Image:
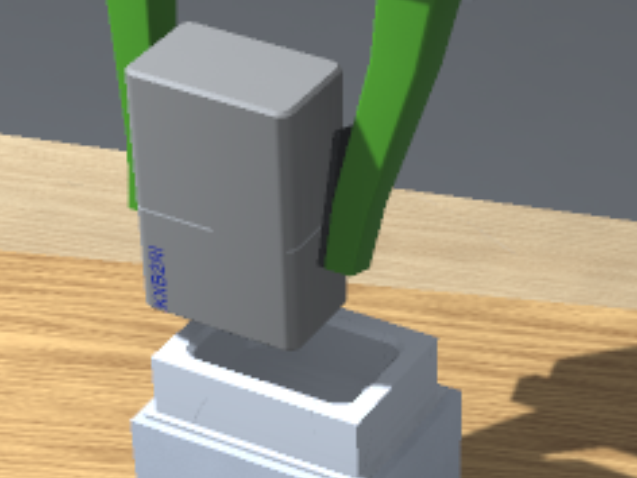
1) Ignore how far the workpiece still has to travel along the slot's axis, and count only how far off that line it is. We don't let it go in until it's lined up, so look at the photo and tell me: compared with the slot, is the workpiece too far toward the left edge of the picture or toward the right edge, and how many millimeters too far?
Toward the left edge, 12 mm
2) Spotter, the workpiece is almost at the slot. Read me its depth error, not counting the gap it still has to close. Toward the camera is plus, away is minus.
-8 mm
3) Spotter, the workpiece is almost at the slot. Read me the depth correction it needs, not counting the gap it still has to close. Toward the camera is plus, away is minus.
+8 mm
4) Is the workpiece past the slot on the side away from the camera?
Yes
